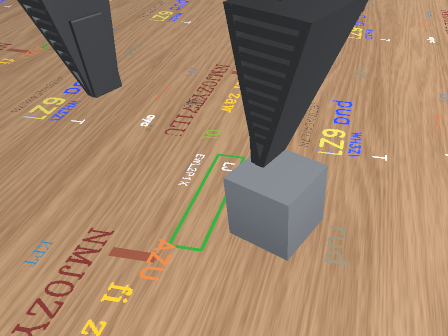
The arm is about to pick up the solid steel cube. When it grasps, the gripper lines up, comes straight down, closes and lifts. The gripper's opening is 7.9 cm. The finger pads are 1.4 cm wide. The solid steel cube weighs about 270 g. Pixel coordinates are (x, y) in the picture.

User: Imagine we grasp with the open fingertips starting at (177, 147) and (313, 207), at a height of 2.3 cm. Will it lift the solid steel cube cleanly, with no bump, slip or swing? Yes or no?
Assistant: Yes
